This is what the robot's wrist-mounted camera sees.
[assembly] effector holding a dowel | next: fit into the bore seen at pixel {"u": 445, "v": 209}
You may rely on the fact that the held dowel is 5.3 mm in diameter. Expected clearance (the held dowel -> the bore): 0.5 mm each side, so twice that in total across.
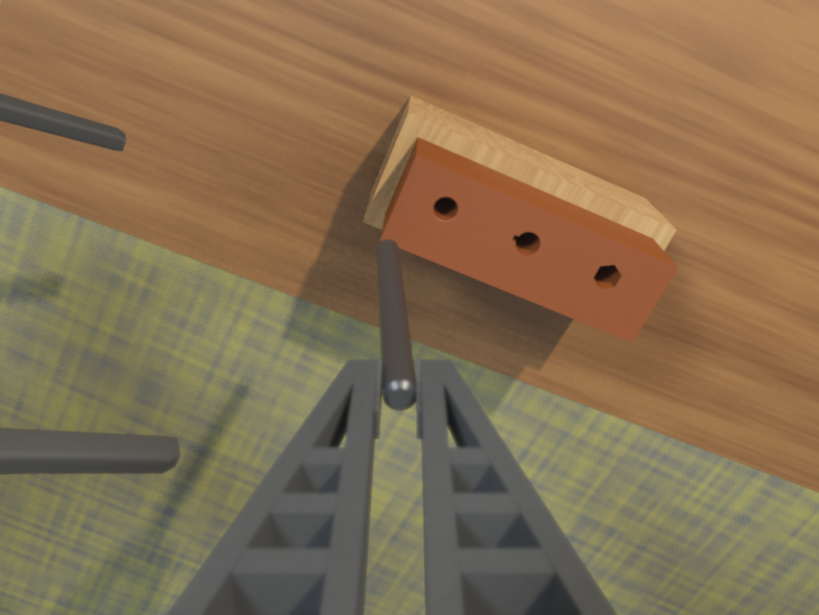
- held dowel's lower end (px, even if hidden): (387, 248)
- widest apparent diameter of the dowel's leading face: 16 px
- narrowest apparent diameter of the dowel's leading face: 15 px
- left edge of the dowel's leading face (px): (379, 248)
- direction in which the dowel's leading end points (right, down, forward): [-0.06, -0.43, 0.90]
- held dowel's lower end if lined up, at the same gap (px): (447, 237)
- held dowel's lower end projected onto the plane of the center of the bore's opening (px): (391, 219)
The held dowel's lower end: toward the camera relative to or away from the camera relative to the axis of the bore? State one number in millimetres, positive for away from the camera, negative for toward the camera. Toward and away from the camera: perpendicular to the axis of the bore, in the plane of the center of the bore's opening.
3.3
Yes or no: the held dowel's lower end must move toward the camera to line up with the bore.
yes
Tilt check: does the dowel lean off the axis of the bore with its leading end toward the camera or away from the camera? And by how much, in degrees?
toward, 1°
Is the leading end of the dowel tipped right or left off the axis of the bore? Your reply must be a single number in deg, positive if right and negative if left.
-5
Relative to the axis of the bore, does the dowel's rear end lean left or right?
right
